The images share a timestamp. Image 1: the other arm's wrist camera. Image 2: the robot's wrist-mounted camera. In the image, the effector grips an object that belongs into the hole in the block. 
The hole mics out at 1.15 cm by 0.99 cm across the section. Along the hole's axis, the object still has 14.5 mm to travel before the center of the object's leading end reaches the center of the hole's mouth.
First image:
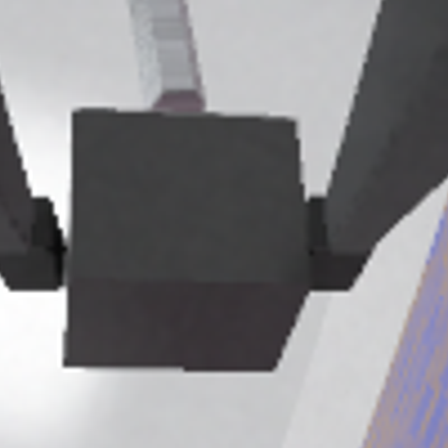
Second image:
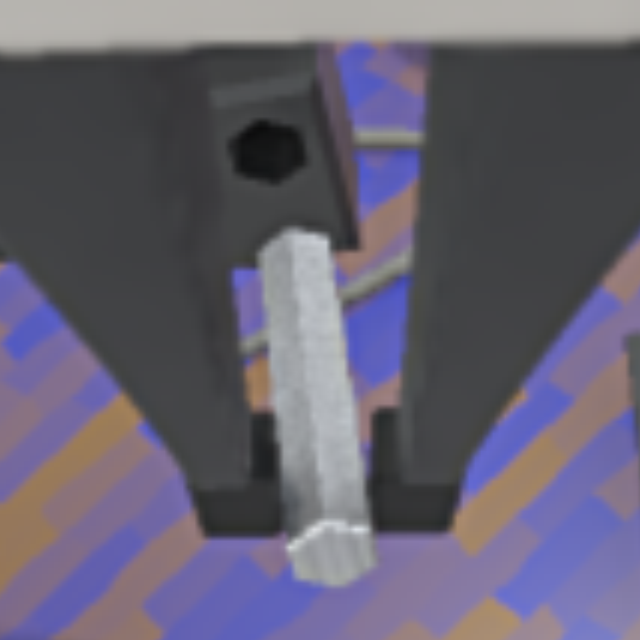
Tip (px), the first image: x=176, y=109
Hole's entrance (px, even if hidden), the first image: x=136, y=176
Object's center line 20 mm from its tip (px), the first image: x=160, y=21
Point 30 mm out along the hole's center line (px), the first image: x=135, y=23
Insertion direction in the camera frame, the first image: [0.03, 0.87, -0.48]
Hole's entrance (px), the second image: x=267, y=152
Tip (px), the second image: x=297, y=258
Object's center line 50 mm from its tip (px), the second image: x=331, y=537
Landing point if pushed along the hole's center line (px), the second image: x=296, y=187
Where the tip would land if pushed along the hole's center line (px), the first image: x=178, y=186
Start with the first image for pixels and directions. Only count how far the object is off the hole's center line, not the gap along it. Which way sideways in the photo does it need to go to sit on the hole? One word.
left
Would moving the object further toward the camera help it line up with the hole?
Yes
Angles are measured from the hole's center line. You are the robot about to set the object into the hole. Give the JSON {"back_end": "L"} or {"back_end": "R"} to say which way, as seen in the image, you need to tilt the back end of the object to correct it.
{"back_end": "R"}
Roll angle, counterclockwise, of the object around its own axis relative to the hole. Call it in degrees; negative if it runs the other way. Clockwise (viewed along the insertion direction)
-0.4
